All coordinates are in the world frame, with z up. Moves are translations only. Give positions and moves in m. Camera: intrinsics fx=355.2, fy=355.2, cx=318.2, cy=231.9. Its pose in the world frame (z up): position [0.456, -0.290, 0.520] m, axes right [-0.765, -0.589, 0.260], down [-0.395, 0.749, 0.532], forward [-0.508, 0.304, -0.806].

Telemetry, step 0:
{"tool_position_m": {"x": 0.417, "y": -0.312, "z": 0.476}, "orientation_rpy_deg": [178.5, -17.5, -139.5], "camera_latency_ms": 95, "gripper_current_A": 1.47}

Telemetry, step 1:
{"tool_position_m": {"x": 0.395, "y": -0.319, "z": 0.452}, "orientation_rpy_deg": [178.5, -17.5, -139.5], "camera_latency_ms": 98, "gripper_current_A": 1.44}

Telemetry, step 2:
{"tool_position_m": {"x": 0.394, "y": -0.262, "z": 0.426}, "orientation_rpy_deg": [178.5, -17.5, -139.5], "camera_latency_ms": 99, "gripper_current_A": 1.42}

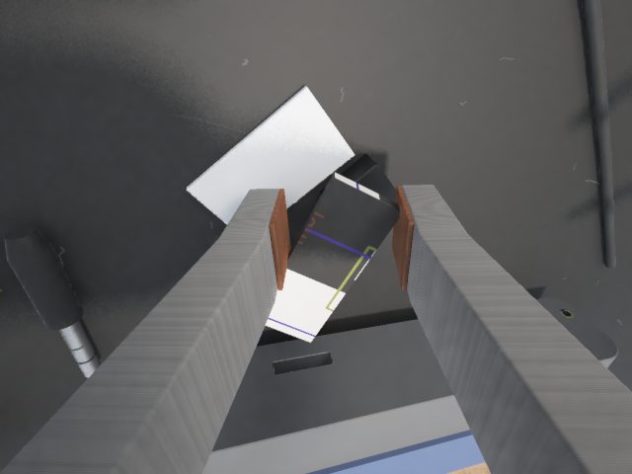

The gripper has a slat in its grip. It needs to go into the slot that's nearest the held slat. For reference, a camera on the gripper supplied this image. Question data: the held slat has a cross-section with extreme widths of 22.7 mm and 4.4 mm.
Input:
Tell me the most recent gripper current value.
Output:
1.42 A
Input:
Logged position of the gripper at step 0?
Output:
{"x": 0.417, "y": -0.312, "z": 0.476}
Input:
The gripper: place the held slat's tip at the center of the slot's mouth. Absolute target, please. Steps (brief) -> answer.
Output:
Now at {"x": 0.394, "y": -0.262, "z": 0.426}
Move by {"x": -0.019, "y": 0.014, "z": 0.000}
x: 0.394 - 0.019 = 0.375
y: -0.262 + 0.014 = -0.248
z: 0.426 + 0.000 = 0.426
Final answer: {"x": 0.375, "y": -0.248, "z": 0.426}
